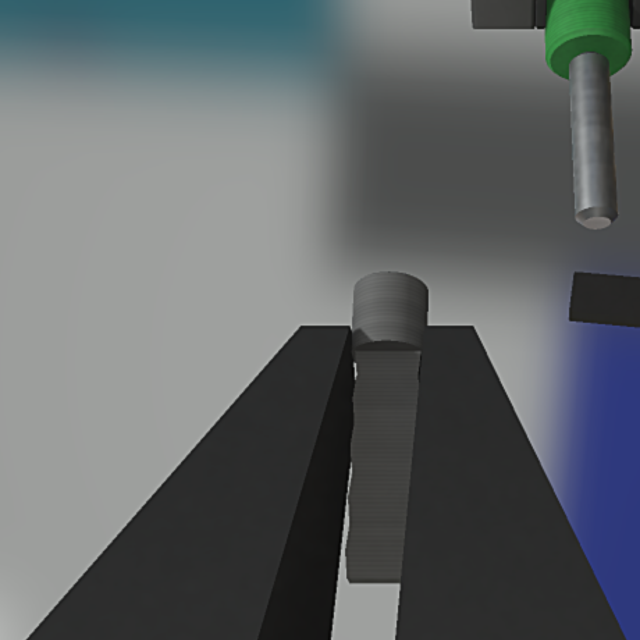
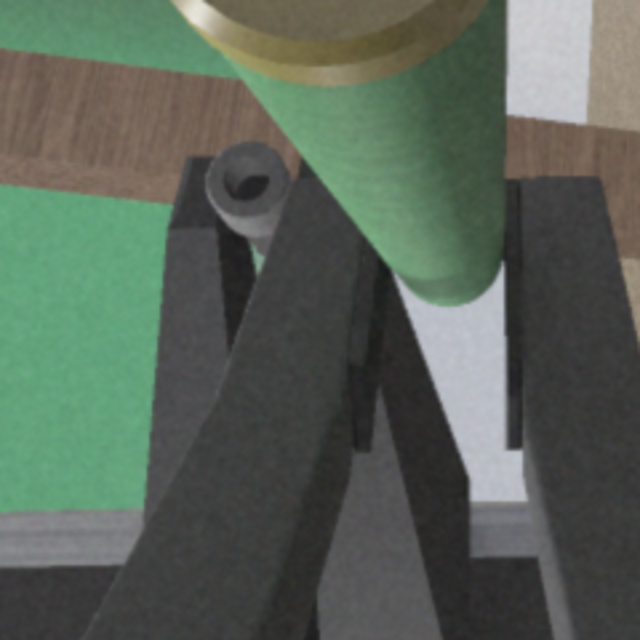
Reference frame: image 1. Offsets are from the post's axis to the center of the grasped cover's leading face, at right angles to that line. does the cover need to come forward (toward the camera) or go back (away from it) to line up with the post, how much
forward, 10.7 mm

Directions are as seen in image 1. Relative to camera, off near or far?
Far

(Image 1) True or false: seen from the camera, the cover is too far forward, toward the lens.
False

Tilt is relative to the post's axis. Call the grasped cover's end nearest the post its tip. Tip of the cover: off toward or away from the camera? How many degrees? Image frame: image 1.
Away, 6°

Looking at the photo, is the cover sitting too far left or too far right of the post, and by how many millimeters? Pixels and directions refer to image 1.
Too far left, 26.0 mm

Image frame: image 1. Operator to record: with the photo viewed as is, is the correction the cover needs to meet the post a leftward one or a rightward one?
Rightward
